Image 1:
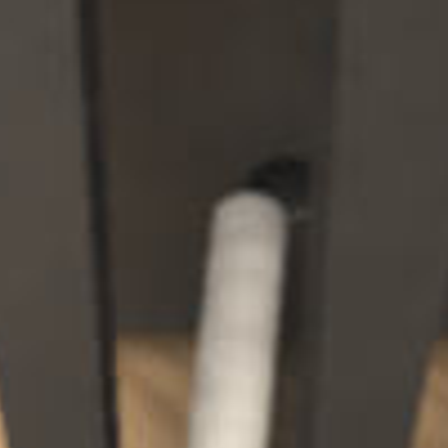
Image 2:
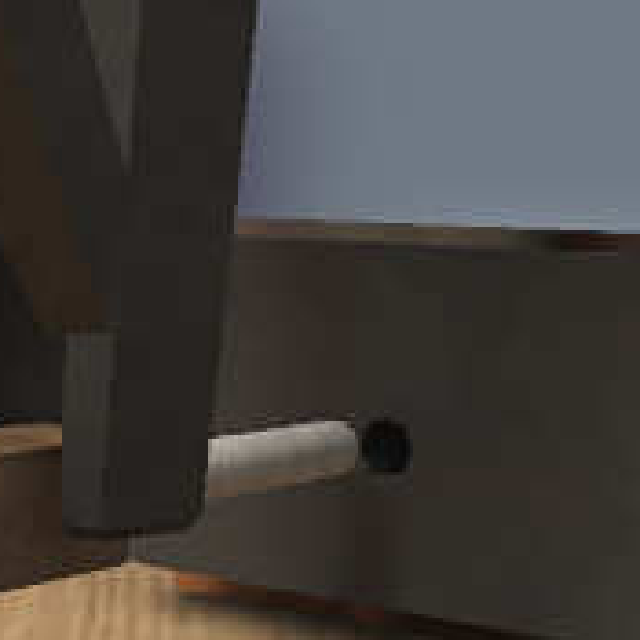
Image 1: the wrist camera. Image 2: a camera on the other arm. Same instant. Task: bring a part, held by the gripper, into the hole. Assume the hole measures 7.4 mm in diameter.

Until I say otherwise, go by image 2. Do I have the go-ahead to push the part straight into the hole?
No. Swing the part's tail end 5° nearer to the camera, pivoting on its tip. Shift the part 1 mm toward the bottom of the picture and 3 mm nearer to the camera. Then slide it straight in.
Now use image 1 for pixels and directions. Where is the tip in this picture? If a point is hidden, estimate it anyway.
(250, 214)
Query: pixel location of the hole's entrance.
(286, 188)
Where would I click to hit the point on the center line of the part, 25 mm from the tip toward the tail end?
(230, 415)
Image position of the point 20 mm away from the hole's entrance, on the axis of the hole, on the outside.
(292, 335)
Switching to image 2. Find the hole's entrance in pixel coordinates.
(384, 448)
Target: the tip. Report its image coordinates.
(341, 446)
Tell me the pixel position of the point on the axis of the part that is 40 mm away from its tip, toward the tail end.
(85, 492)
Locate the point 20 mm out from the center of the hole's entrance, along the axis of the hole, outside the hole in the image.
(282, 465)
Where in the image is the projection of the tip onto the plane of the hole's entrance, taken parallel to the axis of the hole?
(361, 443)
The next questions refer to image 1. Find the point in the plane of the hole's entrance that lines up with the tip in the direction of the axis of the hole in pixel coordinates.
(250, 185)
